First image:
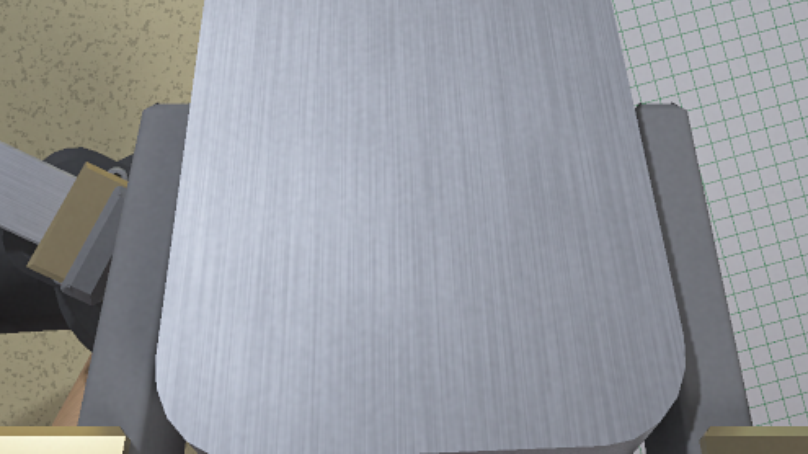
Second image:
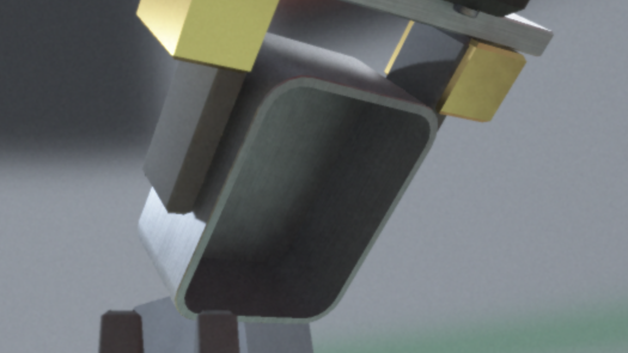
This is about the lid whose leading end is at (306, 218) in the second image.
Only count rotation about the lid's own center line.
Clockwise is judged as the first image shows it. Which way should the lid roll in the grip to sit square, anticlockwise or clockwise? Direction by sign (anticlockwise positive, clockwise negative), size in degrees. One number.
-2.1

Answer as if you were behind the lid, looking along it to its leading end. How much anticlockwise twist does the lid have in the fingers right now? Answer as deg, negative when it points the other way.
2.1
